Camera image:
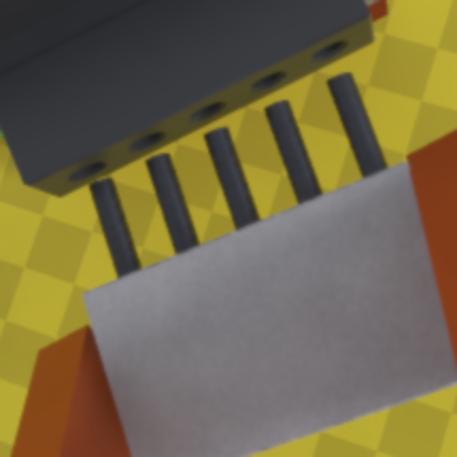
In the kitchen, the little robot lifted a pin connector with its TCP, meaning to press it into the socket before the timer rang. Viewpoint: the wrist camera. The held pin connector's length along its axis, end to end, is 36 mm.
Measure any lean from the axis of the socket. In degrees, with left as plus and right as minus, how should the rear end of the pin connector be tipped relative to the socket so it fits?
-6°
